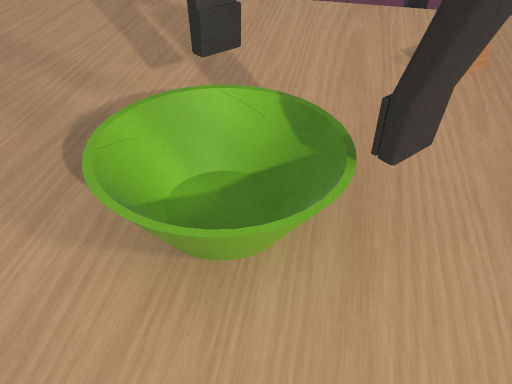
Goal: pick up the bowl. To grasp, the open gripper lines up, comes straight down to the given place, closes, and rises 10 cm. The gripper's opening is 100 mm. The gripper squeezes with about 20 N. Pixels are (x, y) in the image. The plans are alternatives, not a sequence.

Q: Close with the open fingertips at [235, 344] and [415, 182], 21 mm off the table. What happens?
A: A finger catches its edge, and pushes it aside.

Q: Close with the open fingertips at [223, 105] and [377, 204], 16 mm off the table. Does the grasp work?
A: No.
